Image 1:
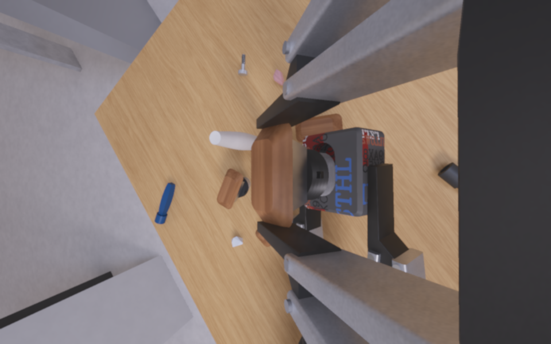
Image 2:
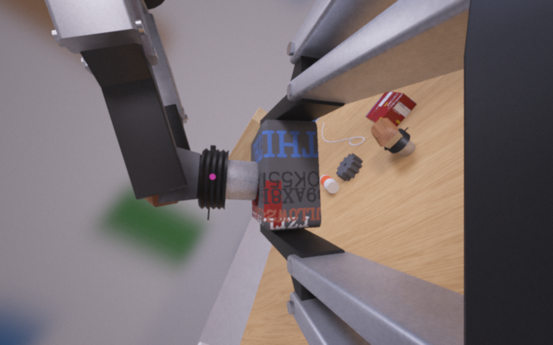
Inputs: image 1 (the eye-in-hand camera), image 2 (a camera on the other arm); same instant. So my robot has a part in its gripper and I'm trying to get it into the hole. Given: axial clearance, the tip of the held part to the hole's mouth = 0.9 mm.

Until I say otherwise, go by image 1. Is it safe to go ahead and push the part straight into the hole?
No. Swing the part's rear end 5 deg farther from the camera, pivoting on its tip. Shift the part 6.6 mm up in the image and 2.6 mm farther from the camera. Then slide it straight in.
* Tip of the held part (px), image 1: (323, 174)
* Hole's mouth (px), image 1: (321, 164)
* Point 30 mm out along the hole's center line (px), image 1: (287, 164)
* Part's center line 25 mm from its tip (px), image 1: (297, 174)
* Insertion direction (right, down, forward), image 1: [0.81, -0.01, 0.58]
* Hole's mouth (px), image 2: (255, 186)
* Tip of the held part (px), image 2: (254, 181)
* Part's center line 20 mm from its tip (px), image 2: (217, 179)
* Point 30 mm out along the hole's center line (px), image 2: (200, 187)
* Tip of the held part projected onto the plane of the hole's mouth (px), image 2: (256, 181)
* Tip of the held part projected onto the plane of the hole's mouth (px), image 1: (324, 174)
